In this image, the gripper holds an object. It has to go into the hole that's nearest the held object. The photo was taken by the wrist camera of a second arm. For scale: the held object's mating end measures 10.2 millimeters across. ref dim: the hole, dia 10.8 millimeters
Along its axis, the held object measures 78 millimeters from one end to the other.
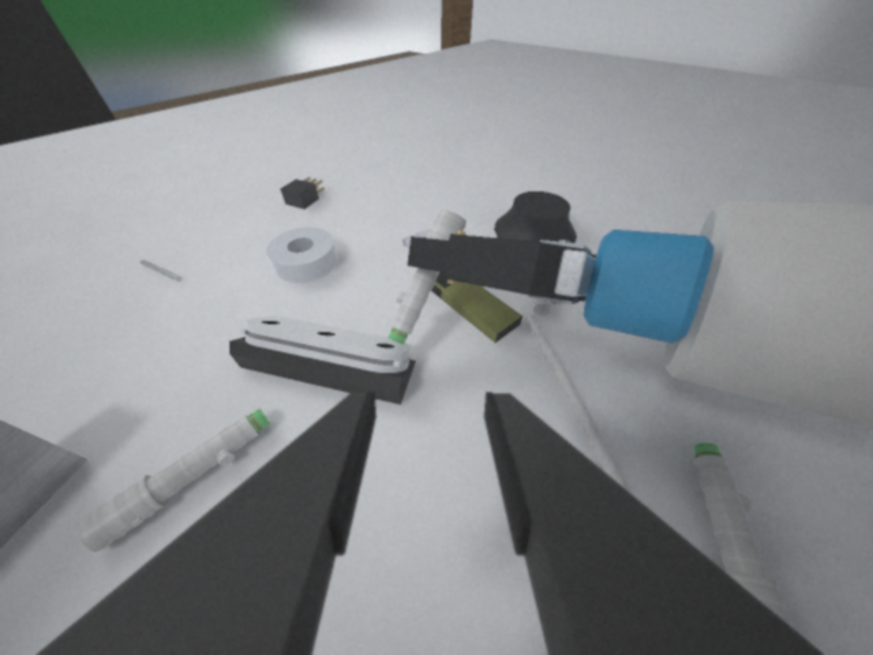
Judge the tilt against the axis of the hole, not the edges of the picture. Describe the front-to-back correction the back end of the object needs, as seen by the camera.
Leaning toward the camera

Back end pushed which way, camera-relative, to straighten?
Toward the camera.

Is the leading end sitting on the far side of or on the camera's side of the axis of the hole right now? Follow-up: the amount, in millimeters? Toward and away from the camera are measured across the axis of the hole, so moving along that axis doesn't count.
Hard to tell from this view: somewhere between 6.0 mm to the camera's side and 6.0 mm to the far side. I'd look again from closer, or from another side.

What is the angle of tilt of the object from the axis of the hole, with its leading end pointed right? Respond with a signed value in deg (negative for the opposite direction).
-17.4

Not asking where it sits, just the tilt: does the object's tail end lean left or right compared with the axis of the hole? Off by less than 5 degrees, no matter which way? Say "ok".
Right

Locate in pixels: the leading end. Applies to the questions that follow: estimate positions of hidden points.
(395, 341)

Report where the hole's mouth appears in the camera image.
(385, 345)

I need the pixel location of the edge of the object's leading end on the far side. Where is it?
(395, 340)

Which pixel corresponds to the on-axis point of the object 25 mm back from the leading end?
(414, 301)

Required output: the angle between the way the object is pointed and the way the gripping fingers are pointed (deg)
82.2

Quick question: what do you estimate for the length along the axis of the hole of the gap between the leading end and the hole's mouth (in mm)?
4.3

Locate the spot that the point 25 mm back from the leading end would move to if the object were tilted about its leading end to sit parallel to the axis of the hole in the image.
(401, 297)

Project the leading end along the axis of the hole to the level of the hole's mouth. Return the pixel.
(394, 348)
